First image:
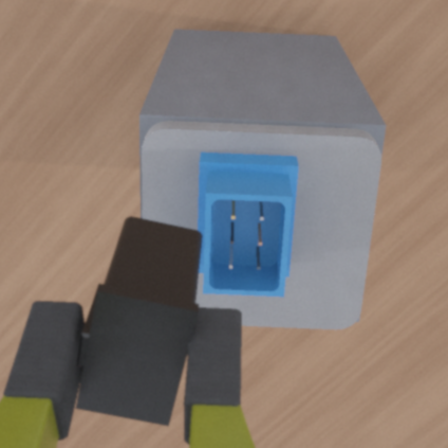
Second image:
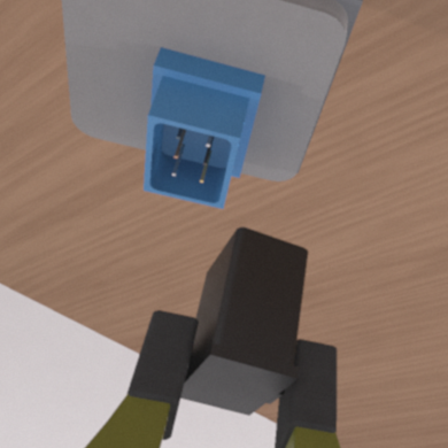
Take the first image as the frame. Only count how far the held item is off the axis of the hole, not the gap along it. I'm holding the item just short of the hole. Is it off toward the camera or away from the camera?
It's off toward the camera.
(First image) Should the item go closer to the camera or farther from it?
Farther
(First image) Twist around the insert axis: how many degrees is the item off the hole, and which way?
10.9°, clockwise
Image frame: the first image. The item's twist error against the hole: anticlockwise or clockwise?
The twist error is clockwise.
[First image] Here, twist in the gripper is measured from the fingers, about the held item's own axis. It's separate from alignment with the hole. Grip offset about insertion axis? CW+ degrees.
+10.9°
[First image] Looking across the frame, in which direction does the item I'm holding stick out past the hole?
To the left.
